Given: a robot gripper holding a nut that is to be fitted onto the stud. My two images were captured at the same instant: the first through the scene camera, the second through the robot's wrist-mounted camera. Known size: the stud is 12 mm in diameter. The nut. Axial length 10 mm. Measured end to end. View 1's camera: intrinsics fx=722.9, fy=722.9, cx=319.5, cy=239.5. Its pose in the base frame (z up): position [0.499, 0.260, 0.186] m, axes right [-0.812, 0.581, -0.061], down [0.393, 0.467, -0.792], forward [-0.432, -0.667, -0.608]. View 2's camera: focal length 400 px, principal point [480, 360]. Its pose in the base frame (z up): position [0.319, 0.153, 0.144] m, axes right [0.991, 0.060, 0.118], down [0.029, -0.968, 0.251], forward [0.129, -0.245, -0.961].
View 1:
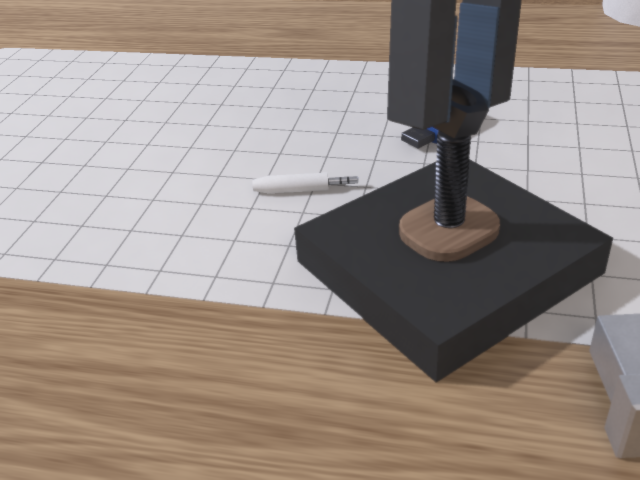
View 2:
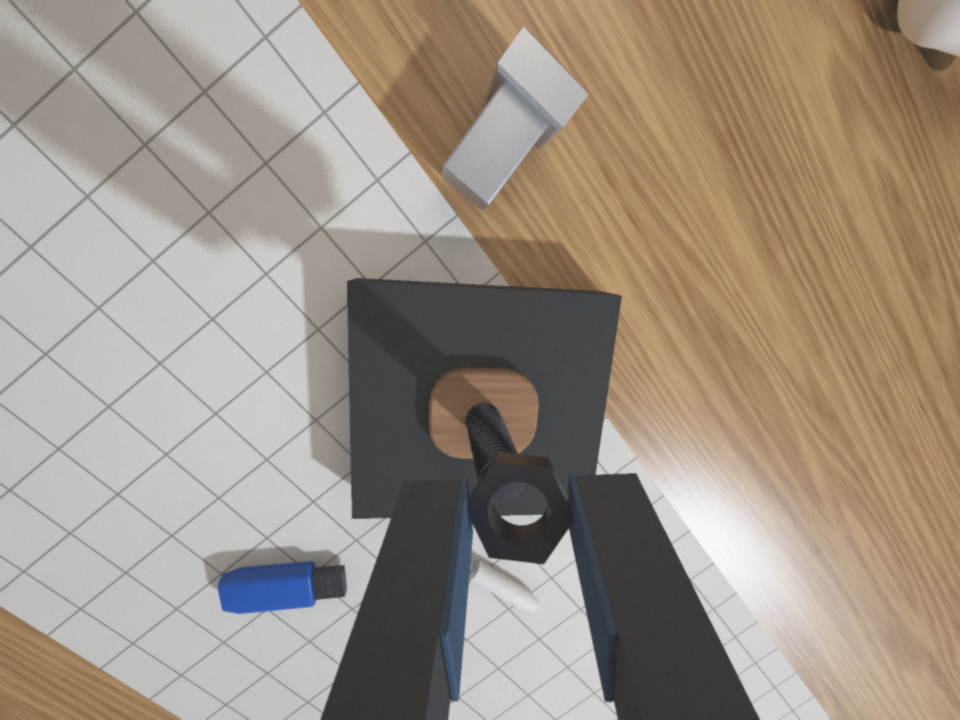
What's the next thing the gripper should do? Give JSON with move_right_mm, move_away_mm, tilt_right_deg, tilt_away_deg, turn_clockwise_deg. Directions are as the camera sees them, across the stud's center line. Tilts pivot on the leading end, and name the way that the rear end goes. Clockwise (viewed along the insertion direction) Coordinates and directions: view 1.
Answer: {"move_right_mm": 2.8, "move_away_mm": 1.5, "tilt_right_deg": -21, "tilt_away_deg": 0, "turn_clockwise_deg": 0}
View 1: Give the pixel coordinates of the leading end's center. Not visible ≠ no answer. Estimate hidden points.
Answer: [446, 120]
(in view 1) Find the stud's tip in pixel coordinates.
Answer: [454, 132]
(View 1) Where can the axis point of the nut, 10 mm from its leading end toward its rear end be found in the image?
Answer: [459, 95]
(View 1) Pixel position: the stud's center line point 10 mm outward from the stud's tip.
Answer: [456, 106]
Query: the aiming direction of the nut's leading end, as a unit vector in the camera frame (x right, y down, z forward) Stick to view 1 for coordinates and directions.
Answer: [-0.30, 0.72, 0.63]
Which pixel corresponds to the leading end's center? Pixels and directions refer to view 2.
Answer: [520, 497]
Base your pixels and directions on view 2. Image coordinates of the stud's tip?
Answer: [502, 480]
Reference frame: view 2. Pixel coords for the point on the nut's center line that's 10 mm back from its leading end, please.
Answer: [519, 513]
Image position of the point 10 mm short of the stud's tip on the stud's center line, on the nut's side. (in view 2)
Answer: [511, 505]
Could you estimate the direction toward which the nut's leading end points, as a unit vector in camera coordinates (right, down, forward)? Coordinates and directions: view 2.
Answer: [0.12, 0.02, 0.99]
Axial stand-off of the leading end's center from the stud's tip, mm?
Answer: 5.6 mm
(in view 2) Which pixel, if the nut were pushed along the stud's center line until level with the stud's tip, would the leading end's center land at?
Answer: [515, 483]
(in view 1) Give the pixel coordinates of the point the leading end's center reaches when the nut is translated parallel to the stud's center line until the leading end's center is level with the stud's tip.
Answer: [446, 134]
